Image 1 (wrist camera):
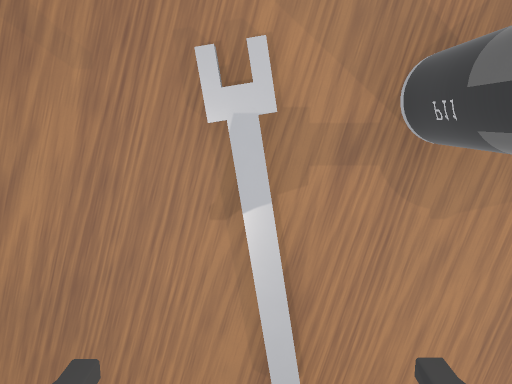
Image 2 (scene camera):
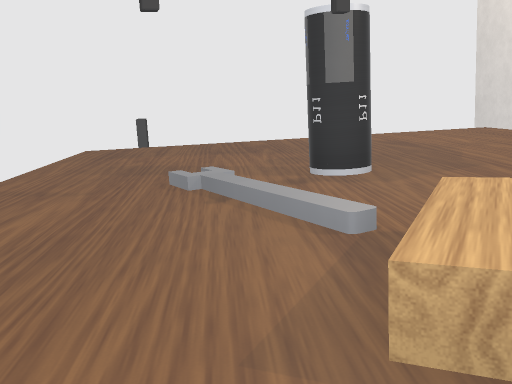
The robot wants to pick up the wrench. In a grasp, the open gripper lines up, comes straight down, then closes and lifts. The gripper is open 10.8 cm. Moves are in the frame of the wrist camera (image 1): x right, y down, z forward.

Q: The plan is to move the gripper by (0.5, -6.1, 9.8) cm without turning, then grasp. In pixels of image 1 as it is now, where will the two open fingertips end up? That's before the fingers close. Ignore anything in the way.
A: (174, 191) and (356, 189)

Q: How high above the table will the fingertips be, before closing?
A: 0.7 cm

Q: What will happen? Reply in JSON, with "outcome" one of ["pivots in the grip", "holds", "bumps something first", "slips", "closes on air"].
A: {"outcome": "holds"}
